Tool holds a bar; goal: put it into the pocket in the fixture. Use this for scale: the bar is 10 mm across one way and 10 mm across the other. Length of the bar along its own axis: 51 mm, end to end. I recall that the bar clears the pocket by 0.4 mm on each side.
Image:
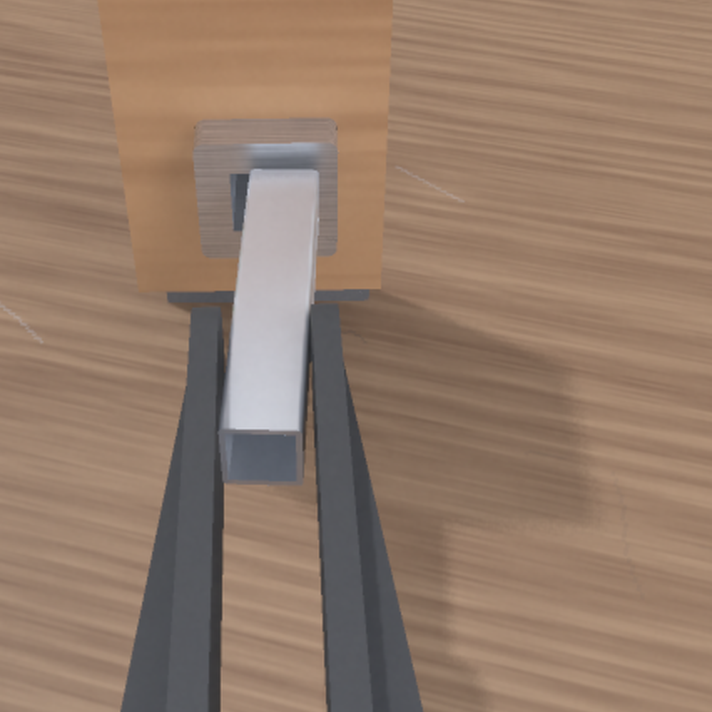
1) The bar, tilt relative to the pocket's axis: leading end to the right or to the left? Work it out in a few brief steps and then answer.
Leading end at [284, 197]
50 mm back along its center line: [262, 450]
If it were straight, that would be at [282, 451]
The difference has a component of 20.5 px to the left
At about 8.29 px/mm, that's 20.5 / 8.29 = 2.5 mm
Its rear end leans asin(2.5 / 50) = 3° that way, so its leading end points to the right
Answer: right

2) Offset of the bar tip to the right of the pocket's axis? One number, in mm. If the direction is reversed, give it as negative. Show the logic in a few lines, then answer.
Leading end at [284, 197], pocket at [267, 202]
Gap along the axis ≈ 2.1 mm
Pushed straight in, it lands at [284, 189]
Its miss has a component of 17.2 px to the right
Scale that way ≈ 6.71 px/mm
Offset = 17.2 / 6.71 = 2.6 mm
Answer: 2.6

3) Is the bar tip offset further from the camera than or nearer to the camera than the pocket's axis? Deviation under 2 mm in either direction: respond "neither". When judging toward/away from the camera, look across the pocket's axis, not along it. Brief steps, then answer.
Leading end at [284, 197], pocket at [267, 202]
Gap along the axis ≈ 2.1 mm
Pushed straight in, it lands at [284, 189]
Its miss has a component of 14.0 px nearer to the camera
Scale that way ≈ 5.46 px/mm
Offset = 14.0 / 5.46 = 2.6 mm
Answer: nearer

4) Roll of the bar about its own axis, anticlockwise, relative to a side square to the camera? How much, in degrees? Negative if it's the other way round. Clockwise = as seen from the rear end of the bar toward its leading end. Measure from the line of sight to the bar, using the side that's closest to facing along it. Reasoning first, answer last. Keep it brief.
Across its leading end, its midline runs from [250, 197] to [318, 198]
Square to the camera, that would run from [250, 194] to [318, 200]
So it's rolled about 5° anticlockwise
Answer: 5
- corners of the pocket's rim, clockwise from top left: [229, 173], [302, 172], [303, 230], [233, 231]
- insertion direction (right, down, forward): [0.00, -0.74, 0.68]
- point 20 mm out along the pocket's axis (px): [265, 291]
